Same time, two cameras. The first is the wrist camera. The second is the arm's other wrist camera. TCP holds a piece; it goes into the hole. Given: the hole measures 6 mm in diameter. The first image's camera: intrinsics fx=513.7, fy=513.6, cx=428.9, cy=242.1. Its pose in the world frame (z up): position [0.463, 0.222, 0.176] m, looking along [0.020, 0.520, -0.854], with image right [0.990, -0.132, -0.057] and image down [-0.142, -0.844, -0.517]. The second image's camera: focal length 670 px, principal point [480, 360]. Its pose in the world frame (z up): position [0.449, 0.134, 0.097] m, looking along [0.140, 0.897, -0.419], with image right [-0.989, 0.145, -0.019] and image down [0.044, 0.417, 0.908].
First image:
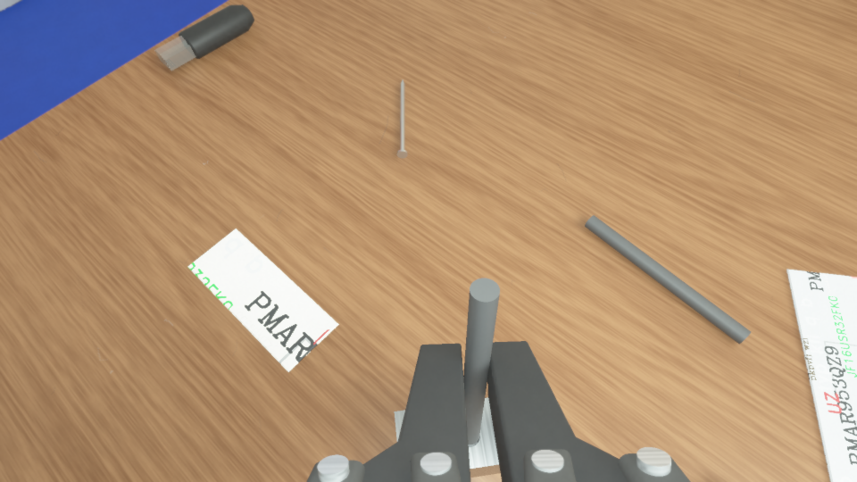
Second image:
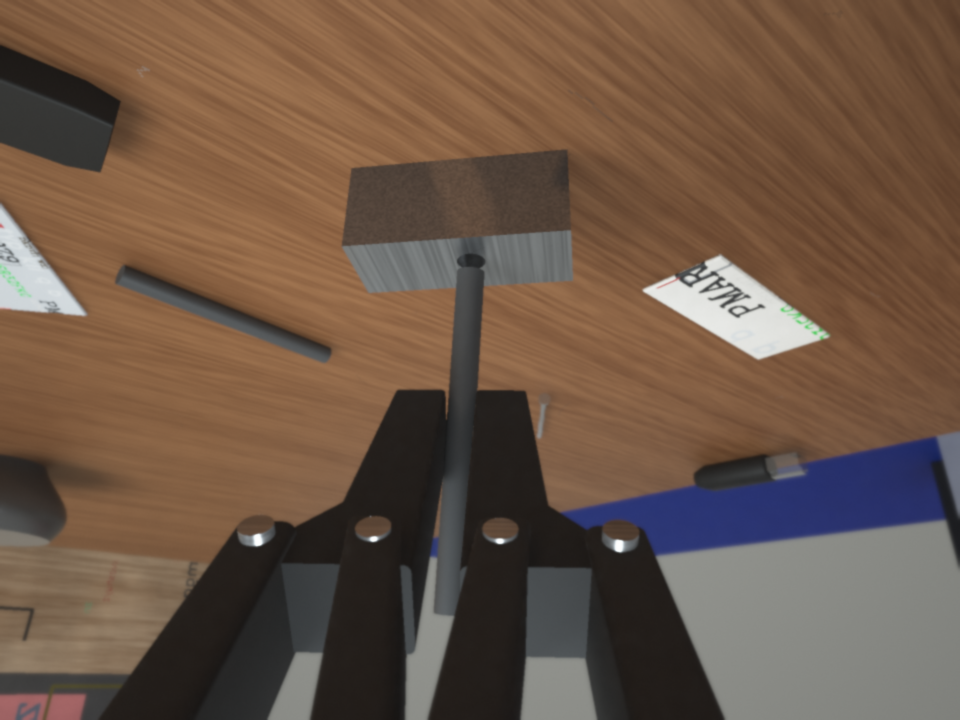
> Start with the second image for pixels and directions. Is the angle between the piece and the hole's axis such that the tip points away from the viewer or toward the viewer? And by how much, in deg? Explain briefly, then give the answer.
If it were straight, the piece would be seen about 58° from end-on
It's seen about 70° from end-on
Its tail end leans 70 - 58 = 12° away from the viewer, so its tip points toward the viewer
Answer: toward, 12 deg
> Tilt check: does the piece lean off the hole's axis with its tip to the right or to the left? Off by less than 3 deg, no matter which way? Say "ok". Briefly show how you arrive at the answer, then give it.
Tip at [470, 271]
50 mm back along its center line: [454, 519]
If it were straight, that would be at [463, 514]
The difference has a component of 9.2 px to the left
At about 5.47 px/mm, that's 9.2 / 5.47 = 1.7 mm
Its tail end leans asin(1.7 / 50) = 2° that way, so its tip points to the right
Answer: ok
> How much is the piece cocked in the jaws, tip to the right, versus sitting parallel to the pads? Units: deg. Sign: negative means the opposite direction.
3
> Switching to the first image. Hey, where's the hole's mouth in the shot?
[469, 436]
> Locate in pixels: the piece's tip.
[469, 434]
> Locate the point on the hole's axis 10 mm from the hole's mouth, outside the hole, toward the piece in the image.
[469, 428]
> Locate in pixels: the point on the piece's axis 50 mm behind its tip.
[479, 338]
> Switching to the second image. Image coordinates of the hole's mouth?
[471, 261]
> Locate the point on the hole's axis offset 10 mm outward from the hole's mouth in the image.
[470, 303]
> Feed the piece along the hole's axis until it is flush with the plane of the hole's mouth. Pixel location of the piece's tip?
[471, 261]
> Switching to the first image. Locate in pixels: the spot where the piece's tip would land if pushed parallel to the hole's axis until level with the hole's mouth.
[469, 436]
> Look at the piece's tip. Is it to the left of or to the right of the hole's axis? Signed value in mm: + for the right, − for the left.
0.0
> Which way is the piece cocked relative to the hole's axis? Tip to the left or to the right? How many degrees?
left, 2 deg
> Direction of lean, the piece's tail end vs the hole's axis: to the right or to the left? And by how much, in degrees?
right, 2 deg
